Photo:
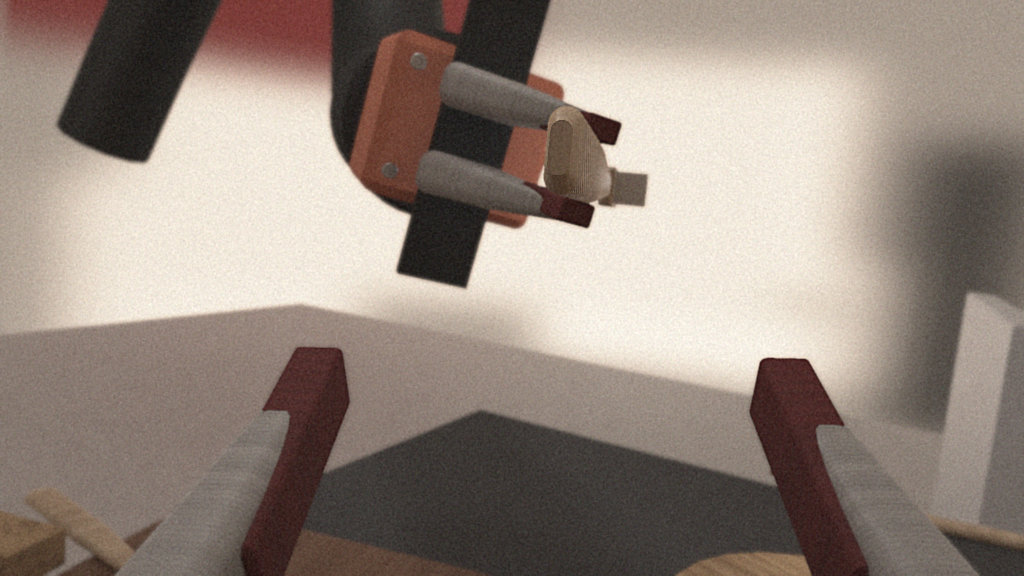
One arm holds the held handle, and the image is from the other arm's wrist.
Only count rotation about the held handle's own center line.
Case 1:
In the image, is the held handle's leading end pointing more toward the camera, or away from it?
toward
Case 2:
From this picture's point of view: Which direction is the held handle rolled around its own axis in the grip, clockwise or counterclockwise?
counterclockwise
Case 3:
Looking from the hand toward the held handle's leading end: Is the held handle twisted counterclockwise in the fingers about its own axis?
no
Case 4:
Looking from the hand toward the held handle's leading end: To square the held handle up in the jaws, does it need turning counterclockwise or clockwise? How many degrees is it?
11.8 degrees counterclockwise
